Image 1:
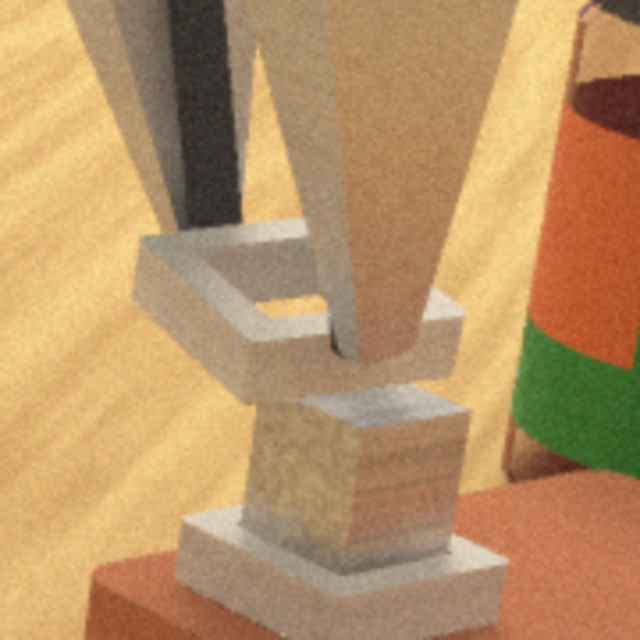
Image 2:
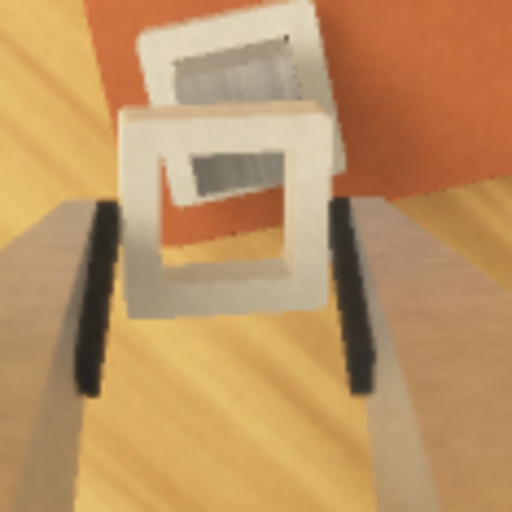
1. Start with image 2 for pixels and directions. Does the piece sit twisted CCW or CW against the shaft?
It sits twisted 12° CW.

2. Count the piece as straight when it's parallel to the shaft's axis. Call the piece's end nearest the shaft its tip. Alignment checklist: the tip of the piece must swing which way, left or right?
right

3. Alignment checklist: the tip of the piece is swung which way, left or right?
left

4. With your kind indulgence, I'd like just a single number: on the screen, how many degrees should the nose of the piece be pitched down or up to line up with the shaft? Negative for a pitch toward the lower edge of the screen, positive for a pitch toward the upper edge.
-4°

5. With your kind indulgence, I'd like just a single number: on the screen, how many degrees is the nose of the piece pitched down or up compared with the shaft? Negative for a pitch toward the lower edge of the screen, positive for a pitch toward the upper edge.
+4°

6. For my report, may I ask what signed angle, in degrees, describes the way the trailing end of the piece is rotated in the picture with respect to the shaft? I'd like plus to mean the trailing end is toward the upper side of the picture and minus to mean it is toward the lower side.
-4°

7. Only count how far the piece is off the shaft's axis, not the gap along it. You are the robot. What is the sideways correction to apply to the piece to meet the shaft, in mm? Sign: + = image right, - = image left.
+3.1 mm

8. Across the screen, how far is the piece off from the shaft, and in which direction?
3.1 mm to the left

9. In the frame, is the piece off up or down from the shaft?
down
